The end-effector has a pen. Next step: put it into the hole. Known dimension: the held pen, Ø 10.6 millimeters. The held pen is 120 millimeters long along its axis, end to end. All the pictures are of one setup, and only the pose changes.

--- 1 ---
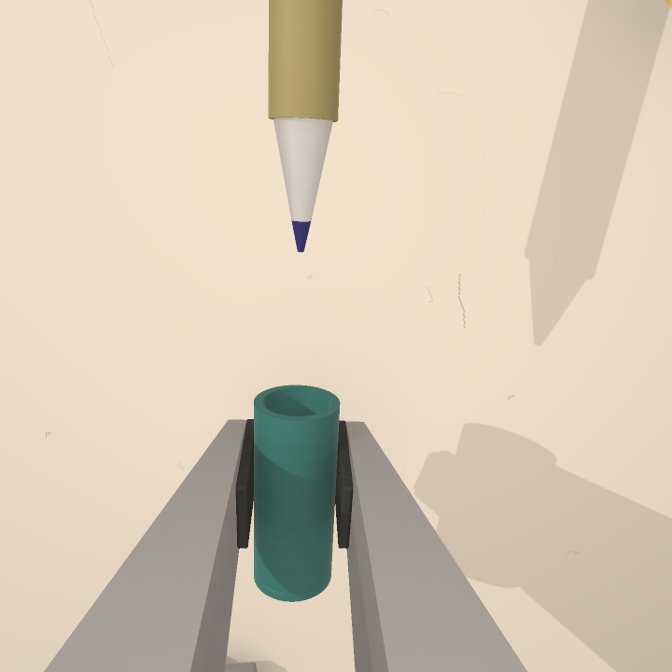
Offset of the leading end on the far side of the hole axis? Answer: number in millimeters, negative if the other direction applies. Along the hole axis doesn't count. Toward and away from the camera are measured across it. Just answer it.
0

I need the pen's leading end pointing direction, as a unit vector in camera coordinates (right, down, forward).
[-0.04, 0.95, 0.30]

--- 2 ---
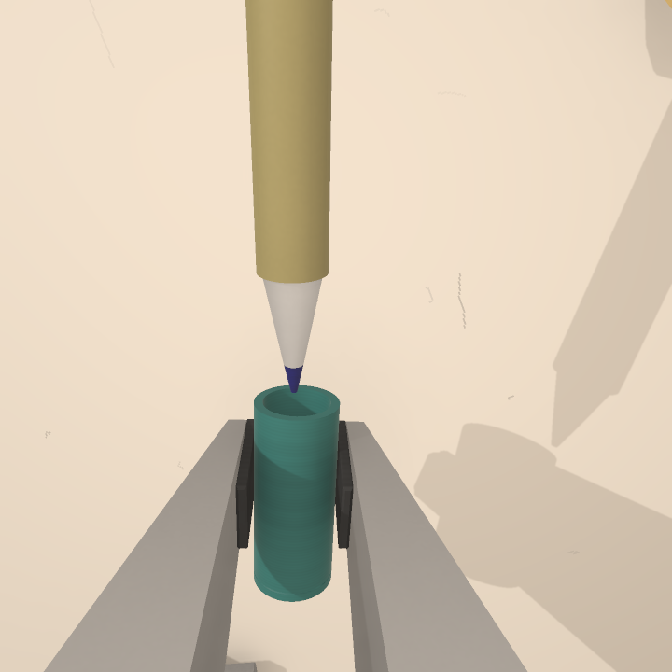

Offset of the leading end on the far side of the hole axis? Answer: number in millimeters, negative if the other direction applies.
-8

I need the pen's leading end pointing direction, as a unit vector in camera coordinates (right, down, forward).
[-0.02, 0.91, 0.42]

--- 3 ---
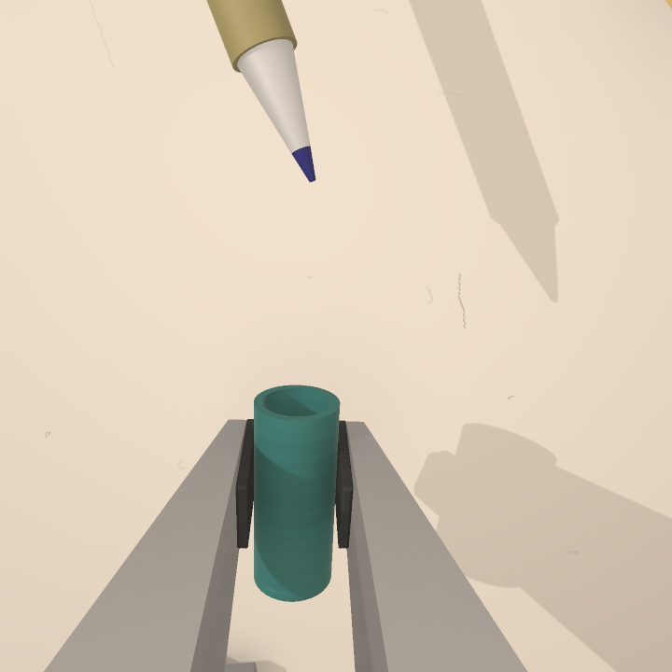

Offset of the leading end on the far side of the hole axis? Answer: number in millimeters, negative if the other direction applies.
0

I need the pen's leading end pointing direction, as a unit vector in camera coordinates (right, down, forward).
[0.36, 0.93, 0.12]

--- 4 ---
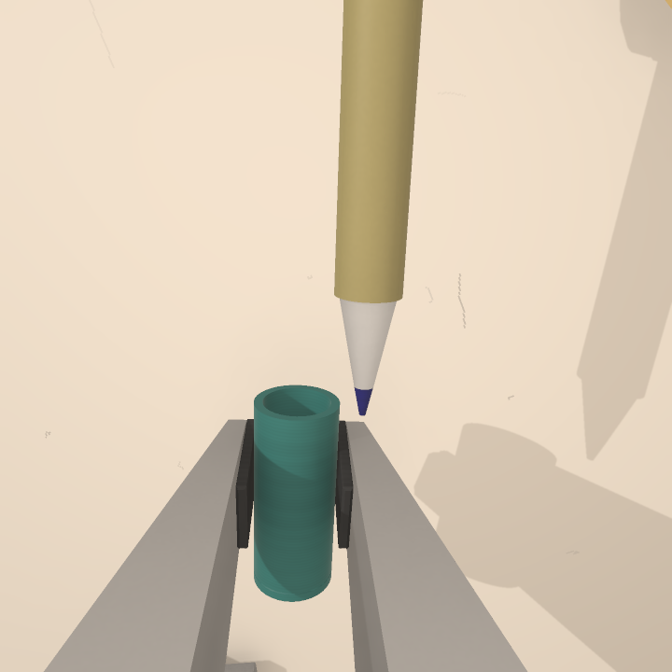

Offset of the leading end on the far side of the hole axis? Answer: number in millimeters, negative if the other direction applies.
-7

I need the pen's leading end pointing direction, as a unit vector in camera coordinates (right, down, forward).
[-0.03, 0.96, 0.29]
